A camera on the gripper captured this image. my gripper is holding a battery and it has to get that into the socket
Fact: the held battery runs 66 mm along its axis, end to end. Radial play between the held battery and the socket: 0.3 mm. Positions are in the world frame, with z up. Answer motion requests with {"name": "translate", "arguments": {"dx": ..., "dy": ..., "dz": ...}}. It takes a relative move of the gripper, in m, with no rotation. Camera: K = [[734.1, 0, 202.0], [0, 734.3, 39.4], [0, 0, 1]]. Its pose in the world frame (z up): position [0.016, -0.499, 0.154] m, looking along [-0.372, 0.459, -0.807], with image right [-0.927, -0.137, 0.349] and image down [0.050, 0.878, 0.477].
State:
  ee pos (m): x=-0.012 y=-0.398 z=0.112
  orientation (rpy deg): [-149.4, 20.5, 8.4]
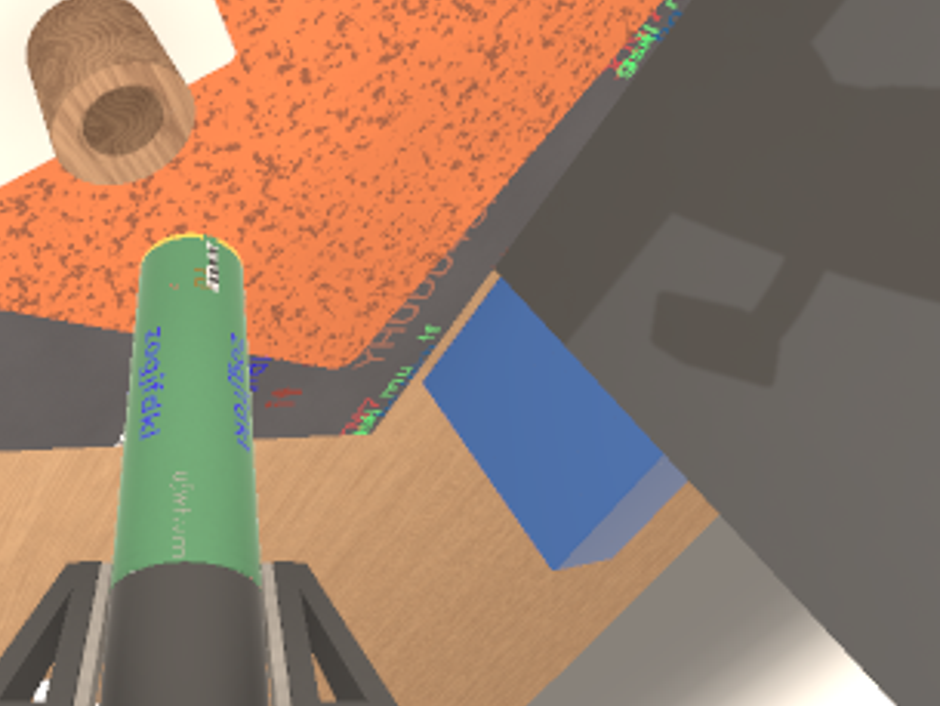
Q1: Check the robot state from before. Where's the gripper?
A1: x=-0.012 y=-0.398 z=0.112
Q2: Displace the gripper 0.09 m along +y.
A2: {"name": "translate", "arguments": {"dx": 0.000, "dy": 0.090, "dz": 0.000}}
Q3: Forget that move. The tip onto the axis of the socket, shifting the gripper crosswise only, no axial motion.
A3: {"name": "translate", "arguments": {"dx": 0.000, "dy": 0.000, "dz": 0.000}}
